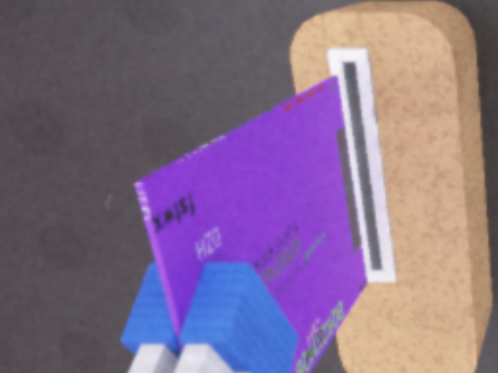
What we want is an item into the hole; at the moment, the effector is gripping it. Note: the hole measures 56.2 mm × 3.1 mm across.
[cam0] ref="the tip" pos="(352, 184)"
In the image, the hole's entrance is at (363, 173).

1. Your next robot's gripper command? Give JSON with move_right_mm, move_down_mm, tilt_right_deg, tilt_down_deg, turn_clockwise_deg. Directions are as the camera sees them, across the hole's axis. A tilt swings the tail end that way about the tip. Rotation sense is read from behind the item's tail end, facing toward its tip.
{"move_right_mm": 0.0, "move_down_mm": 0.0, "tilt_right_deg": 0, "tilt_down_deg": 0, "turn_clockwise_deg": 0}
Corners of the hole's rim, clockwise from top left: (341, 63), (354, 63), (382, 271), (370, 271)
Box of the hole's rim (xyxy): [341, 63, 382, 271]
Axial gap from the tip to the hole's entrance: 9.5 mm
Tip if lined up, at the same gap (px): (352, 184)
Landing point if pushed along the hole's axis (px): (363, 173)
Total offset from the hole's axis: 0.0 mm
